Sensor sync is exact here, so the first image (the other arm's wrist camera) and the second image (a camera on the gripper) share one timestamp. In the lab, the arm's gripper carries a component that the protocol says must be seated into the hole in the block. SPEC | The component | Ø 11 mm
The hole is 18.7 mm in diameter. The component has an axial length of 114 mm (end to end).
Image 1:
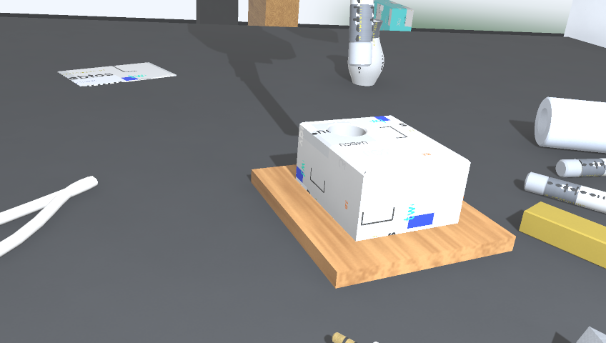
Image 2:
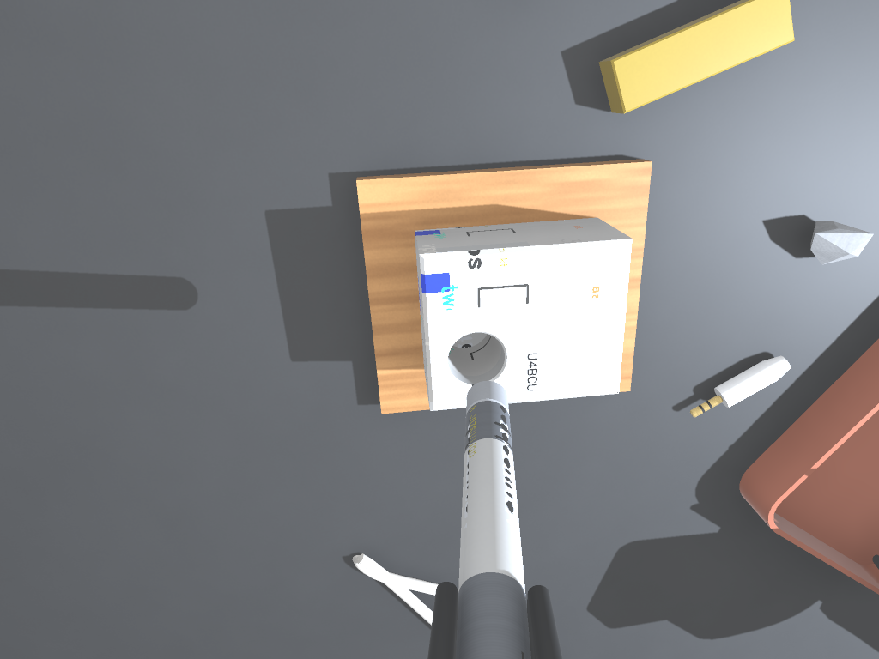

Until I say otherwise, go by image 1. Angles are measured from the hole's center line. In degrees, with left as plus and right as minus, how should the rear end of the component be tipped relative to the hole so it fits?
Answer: -4°

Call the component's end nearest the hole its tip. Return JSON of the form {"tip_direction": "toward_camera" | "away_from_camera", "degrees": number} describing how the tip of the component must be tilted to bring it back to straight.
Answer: {"tip_direction": "away_from_camera", "degrees": 8}

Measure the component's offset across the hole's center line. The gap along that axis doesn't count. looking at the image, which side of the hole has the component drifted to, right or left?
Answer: right

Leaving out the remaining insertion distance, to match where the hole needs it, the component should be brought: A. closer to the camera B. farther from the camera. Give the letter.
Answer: A
